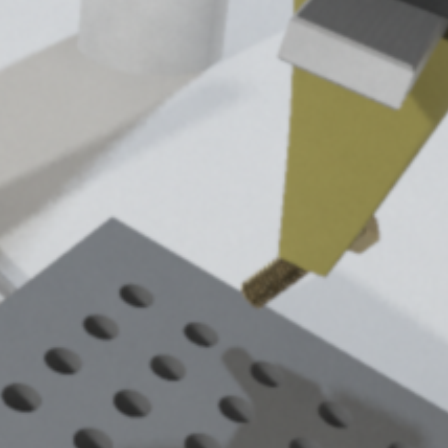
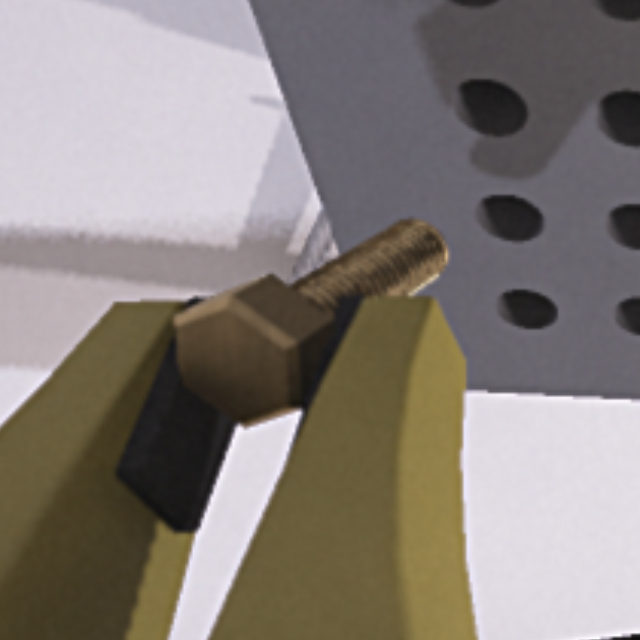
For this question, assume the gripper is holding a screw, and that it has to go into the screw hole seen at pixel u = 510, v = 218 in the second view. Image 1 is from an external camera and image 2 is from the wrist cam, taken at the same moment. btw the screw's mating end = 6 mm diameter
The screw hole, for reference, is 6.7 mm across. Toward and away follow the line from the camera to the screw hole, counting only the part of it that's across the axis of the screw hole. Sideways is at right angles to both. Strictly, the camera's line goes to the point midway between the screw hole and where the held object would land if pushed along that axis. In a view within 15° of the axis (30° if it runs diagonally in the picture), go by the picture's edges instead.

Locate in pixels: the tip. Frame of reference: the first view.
[250, 295]

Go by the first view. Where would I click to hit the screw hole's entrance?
[201, 334]

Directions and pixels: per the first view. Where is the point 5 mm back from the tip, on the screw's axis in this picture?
[271, 280]

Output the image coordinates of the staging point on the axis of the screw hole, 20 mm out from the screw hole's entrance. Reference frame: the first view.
[234, 249]

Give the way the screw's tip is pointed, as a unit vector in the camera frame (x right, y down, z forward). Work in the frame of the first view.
[-0.72, 0.55, 0.41]

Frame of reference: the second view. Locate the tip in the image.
[419, 248]

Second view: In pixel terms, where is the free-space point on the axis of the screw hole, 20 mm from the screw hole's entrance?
[471, 379]

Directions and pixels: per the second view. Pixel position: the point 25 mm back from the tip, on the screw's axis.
[245, 359]

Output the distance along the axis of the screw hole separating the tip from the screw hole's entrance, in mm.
8.7 mm

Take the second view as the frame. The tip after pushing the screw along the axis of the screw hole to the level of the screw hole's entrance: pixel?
[439, 182]

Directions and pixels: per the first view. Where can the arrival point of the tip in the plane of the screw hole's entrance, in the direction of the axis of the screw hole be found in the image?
[236, 331]

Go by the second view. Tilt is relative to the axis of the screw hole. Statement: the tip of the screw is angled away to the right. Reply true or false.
true

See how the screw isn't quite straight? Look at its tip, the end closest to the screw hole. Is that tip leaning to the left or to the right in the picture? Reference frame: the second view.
Right

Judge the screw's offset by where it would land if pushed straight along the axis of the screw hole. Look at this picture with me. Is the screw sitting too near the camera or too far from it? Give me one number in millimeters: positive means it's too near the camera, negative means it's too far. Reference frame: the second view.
+2.2 mm

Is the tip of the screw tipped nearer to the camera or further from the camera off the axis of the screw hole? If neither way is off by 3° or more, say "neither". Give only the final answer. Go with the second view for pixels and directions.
further

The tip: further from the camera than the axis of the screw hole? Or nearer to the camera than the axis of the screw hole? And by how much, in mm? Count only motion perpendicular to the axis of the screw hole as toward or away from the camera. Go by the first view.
further, 4.8 mm

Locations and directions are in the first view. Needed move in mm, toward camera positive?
4.8 mm
